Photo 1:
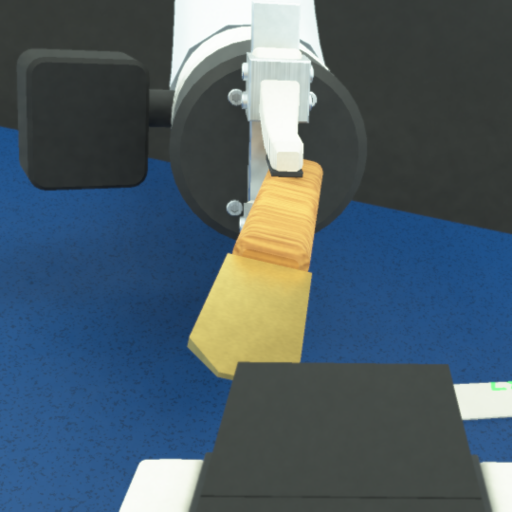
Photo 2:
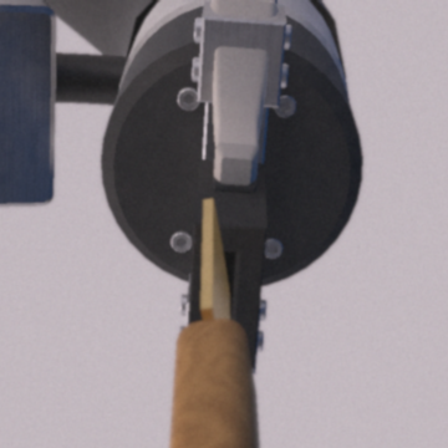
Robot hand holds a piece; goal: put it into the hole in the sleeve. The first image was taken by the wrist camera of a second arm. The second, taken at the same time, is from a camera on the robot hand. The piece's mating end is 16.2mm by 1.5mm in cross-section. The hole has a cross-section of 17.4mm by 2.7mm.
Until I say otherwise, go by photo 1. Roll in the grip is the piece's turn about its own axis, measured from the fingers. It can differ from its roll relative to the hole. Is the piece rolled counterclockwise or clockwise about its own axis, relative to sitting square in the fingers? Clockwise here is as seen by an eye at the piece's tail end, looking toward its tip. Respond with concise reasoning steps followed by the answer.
Across its tip, its midline runs from [218, 374] to [255, 382]
Square in the fingers, that would run from [217, 377] to [256, 379]
So it's rolled about 11° counterclockwise
Answer: Counterclockwise

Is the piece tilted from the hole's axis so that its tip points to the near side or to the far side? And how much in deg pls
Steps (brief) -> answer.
Tip at [236, 378]
50 mm back along its center line: [269, 264]
If it were straight, that would be at [269, 258]
The difference has a component of 5.7 px to the far side
At about 4.98 px/mm, that's 5.7 / 4.98 = 1.1 mm
Its tail end leans asin(1.1 / 50) = 1° that way, so its tip points to the near side
Answer: 1 degree to the near side

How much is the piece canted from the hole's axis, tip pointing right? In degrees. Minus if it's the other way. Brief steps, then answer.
Tip at [236, 378]
50 mm back along its center line: [269, 264]
If it were straight, that would be at [269, 258]
The difference has a component of 1.1 px right
At about 5.3 px/mm, that's 1.1 / 5.3 = 0.2 mm
Its tail end leans asin(0.2 / 50) = 0° that way
Answer: 0

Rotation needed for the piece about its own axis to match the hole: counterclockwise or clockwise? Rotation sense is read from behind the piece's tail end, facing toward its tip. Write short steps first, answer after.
Across its tip, its midline runs from [218, 374] to [255, 382]
Matched to the hole, that would run from [217, 378] to [256, 378]
So it's rolled about 13° counterclockwise
Answer: Clockwise

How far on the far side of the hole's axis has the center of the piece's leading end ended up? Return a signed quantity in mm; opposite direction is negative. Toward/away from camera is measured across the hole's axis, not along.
-0.4

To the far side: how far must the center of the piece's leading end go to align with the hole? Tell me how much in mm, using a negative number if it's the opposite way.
+0.4
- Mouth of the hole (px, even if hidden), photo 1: [342, 405]
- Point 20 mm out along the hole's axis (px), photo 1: [343, 342]
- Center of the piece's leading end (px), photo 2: [216, 228]
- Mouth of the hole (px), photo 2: [225, 299]
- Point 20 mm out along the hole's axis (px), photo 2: [223, 350]
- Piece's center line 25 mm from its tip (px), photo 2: [216, 289]
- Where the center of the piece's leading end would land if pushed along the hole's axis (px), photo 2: [217, 222]
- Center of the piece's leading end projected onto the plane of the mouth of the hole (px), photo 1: [234, 388]

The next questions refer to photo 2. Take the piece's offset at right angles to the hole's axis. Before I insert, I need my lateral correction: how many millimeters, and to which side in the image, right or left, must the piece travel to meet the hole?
2.0 mm, right

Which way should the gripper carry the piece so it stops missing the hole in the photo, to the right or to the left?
It should carry it to the right.
